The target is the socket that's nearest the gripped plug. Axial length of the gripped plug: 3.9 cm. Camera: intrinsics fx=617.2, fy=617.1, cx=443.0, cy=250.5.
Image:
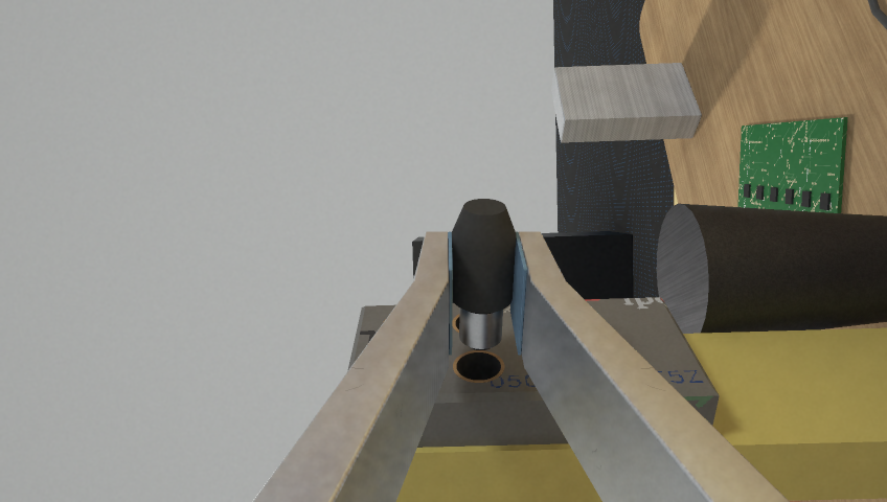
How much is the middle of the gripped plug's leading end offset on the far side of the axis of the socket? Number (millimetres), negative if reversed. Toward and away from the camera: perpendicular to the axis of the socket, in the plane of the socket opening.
1.7

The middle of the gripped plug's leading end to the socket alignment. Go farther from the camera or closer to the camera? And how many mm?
closer, 1.7 mm

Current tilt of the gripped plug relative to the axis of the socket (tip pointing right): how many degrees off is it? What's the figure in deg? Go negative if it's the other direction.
-2.1

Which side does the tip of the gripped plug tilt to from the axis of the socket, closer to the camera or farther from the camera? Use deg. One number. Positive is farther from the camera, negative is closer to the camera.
-0.8

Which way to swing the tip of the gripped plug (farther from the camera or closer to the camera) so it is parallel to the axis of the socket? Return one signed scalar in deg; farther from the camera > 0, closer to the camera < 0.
0.8

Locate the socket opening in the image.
[478, 366]

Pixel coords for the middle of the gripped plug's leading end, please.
[480, 341]

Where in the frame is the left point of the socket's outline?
[456, 366]

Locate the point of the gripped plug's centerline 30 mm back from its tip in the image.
[483, 240]

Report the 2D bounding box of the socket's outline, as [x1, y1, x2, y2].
[456, 352, 501, 380]

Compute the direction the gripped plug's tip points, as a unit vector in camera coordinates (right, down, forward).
[0.00, 0.89, 0.45]

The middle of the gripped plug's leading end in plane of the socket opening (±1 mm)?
no

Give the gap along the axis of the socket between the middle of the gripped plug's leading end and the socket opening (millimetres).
6.8 mm

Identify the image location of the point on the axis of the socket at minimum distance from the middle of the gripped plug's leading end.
[478, 345]

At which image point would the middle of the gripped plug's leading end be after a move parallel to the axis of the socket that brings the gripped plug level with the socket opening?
[480, 362]
